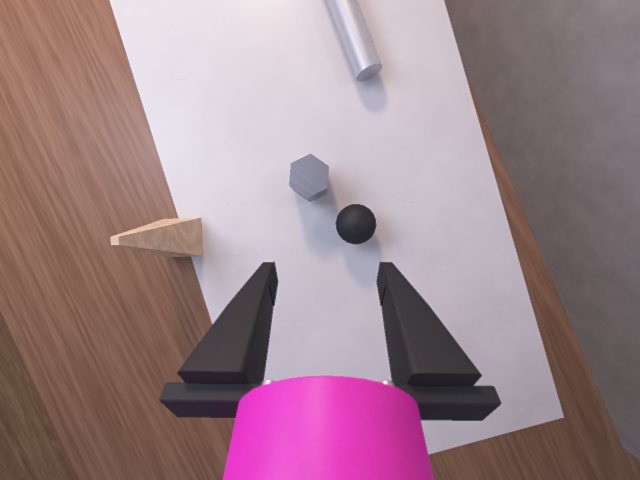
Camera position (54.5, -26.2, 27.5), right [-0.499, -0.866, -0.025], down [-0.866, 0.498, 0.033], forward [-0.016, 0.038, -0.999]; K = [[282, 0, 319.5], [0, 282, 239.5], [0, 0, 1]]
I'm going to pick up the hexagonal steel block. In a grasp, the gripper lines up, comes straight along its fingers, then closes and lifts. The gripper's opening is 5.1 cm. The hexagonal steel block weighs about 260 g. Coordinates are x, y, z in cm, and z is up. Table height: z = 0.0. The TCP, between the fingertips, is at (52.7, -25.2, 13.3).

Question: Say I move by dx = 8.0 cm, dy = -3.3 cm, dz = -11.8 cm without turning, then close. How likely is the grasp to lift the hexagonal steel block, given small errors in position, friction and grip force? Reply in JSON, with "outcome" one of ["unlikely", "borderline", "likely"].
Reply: {"outcome": "likely"}
